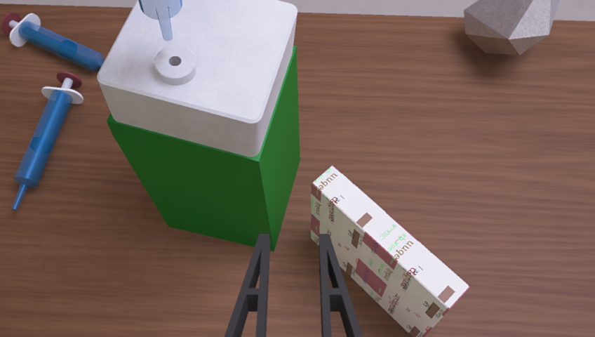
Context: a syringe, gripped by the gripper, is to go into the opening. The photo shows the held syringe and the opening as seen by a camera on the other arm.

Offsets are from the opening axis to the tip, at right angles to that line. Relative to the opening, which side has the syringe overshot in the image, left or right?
Left
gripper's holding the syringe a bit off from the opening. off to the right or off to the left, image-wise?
to the left
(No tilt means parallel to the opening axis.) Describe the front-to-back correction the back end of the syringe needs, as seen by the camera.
Leaning away from the camera
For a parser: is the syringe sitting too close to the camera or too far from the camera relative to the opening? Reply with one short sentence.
It is too far from the camera.
